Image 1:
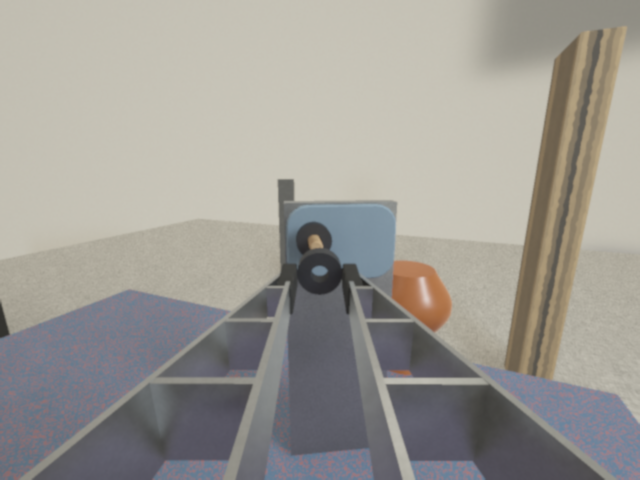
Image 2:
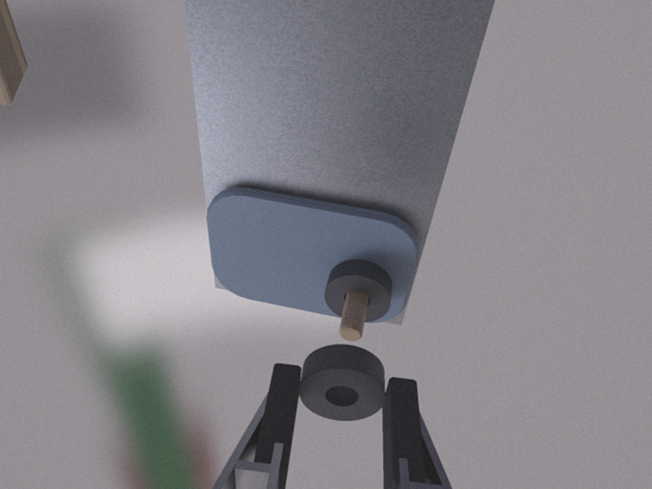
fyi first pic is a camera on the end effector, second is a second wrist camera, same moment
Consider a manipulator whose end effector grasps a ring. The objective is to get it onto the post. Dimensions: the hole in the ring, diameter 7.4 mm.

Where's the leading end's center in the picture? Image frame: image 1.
(319, 267)
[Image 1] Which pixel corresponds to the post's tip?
(316, 248)
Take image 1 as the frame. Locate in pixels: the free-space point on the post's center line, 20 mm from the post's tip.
(321, 260)
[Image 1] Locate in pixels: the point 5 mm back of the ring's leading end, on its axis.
(319, 272)
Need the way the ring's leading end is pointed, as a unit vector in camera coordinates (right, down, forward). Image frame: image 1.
[0.00, -0.29, 0.96]
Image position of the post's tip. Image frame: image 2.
(350, 334)
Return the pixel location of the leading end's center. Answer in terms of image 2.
(343, 370)
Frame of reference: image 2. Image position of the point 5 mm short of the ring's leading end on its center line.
(342, 388)
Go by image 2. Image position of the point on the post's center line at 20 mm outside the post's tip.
(337, 401)
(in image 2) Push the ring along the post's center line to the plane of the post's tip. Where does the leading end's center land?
(352, 322)
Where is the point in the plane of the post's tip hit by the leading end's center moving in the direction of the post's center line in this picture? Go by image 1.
(316, 258)
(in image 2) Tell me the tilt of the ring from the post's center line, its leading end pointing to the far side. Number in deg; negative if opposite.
3
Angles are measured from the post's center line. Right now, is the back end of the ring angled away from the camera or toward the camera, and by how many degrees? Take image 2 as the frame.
Toward the camera, 3 degrees
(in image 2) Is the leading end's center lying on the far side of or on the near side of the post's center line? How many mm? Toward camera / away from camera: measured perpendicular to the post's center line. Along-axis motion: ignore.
5 mm to the near side
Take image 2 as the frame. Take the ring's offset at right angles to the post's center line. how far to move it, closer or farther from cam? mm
farther, 5 mm
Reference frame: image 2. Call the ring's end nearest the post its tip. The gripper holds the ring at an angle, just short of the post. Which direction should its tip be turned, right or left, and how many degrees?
Right, 6 degrees
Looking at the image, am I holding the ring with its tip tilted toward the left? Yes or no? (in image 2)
Yes
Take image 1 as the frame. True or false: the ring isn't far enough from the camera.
False
